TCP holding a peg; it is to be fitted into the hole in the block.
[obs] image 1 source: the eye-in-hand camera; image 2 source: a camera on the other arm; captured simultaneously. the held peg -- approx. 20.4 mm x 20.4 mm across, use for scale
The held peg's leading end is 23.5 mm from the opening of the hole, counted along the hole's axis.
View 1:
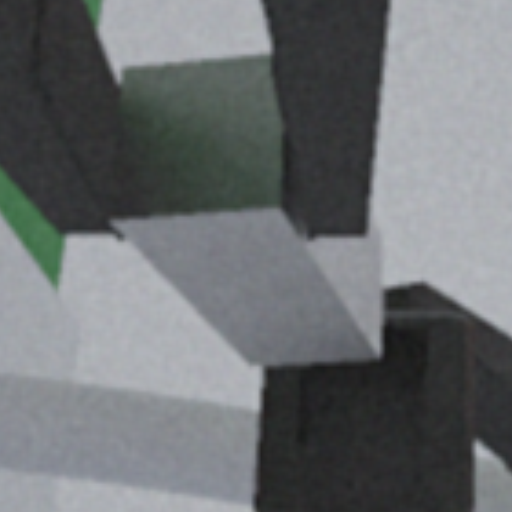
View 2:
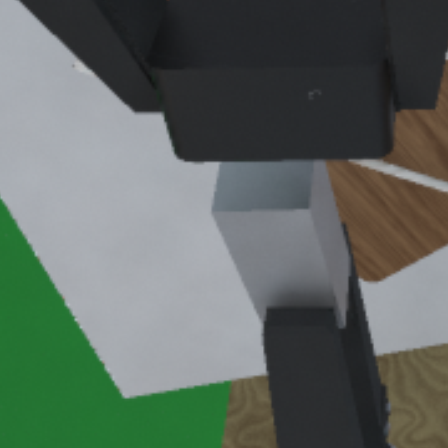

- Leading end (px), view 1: (316, 299)
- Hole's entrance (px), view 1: (363, 384)
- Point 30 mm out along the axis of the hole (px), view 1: (350, 312)
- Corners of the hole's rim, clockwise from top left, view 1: (303, 324), (427, 326), (425, 445), (296, 443)
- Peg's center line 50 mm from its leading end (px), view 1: (204, 144)
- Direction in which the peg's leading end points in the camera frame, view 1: [0.16, 0.30, 0.94]
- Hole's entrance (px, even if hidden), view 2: (268, 100)
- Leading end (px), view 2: (265, 171)
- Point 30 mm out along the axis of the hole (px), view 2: (289, 212)
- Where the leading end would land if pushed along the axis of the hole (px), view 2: (247, 82)
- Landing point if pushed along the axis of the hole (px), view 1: (329, 357)

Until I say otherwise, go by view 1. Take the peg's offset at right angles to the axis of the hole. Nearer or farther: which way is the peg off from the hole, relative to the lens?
Farther

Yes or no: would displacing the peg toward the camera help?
Yes

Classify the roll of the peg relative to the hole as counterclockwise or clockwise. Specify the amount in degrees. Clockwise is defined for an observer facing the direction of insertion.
Counterclockwise, 1°

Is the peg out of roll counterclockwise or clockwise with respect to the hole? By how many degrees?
Counterclockwise, 1°

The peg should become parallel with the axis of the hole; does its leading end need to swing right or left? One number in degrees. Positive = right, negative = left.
-10

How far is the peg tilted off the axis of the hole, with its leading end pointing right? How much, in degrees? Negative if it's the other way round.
10

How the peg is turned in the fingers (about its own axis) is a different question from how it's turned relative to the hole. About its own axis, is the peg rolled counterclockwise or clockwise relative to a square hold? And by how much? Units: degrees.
0°

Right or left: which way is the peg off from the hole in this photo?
It's off to the left.

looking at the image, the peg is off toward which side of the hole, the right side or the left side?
the left side

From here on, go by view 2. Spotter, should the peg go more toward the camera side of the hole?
Yes
